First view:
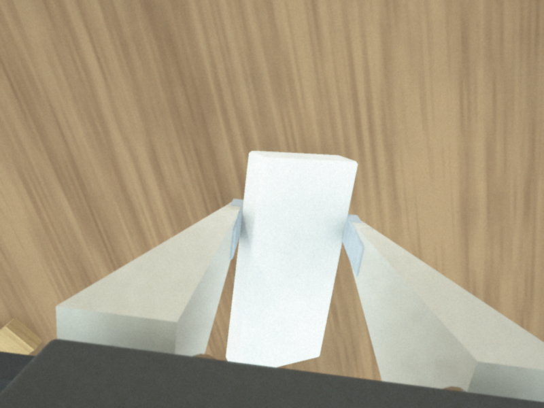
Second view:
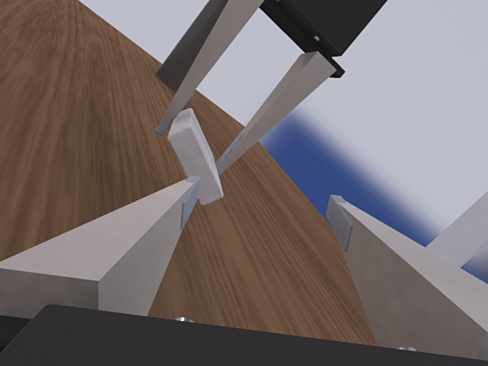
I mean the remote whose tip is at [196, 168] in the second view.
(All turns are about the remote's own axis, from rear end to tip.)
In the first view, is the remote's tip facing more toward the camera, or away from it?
away
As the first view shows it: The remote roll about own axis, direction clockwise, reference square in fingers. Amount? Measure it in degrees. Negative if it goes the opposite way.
-28
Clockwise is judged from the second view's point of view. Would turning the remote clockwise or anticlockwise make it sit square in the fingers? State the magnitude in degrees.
anticlockwise, 28°
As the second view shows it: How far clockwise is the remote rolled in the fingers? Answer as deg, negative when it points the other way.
28
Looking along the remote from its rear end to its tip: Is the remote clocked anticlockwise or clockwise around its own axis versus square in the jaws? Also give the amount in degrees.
anticlockwise, 28°
